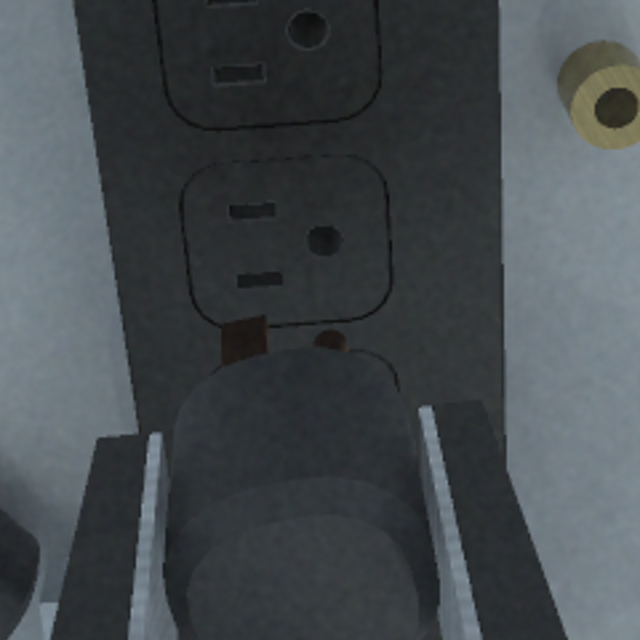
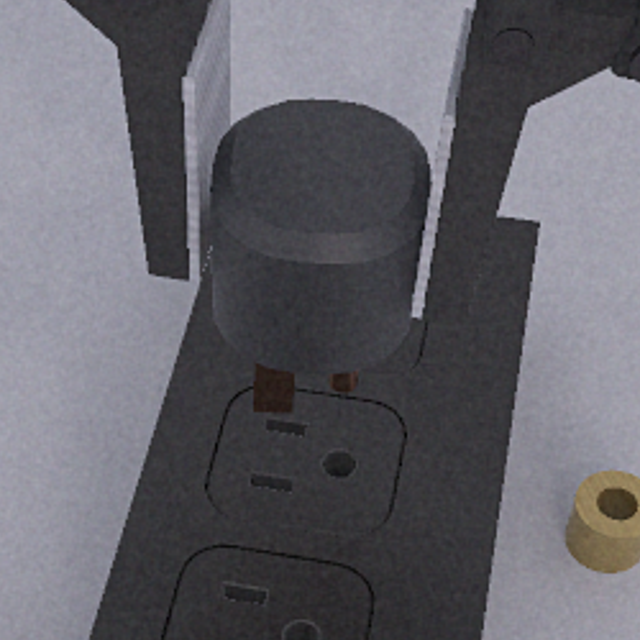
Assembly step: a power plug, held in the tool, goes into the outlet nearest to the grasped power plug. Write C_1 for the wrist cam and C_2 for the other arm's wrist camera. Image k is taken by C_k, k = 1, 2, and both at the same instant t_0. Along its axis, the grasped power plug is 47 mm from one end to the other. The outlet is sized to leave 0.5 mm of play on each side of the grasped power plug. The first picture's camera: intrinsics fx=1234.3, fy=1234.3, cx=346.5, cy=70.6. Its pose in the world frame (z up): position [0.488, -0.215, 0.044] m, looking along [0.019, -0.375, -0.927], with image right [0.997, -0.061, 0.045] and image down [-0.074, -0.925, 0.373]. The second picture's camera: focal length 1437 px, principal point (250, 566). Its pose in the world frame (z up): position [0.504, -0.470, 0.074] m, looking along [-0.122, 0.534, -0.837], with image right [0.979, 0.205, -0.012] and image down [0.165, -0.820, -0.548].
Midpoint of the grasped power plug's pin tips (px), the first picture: (289, 350)
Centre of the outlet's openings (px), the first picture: (287, 244)
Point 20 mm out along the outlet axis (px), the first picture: (288, 313)
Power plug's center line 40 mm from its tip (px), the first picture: (302, 561)
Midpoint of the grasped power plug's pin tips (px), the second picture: (306, 381)
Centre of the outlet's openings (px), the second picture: (307, 457)
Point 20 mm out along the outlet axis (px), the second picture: (309, 384)
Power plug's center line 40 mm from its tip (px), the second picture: (319, 200)
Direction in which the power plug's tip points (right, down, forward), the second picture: [-0.01, 0.52, 0.86]
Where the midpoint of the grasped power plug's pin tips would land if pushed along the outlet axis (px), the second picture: (303, 472)
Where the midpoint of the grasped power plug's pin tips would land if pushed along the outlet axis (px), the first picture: (289, 262)
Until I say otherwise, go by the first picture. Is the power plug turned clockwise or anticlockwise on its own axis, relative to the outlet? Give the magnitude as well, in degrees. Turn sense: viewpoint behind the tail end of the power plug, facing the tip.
Anticlockwise, 8.2°
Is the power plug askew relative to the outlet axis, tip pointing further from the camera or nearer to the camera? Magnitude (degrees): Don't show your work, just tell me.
Nearer, 1.6°
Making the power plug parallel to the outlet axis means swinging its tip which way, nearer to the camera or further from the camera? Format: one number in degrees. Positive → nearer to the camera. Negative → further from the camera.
-1.6
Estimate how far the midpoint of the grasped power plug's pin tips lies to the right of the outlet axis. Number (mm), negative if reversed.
0.3
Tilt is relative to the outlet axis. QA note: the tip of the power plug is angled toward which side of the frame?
Left
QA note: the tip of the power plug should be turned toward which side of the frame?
Right
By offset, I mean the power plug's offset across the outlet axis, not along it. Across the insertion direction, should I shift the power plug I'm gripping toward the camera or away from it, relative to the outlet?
I should shift it toward the camera.
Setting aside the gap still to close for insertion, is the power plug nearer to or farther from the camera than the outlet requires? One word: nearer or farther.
farther
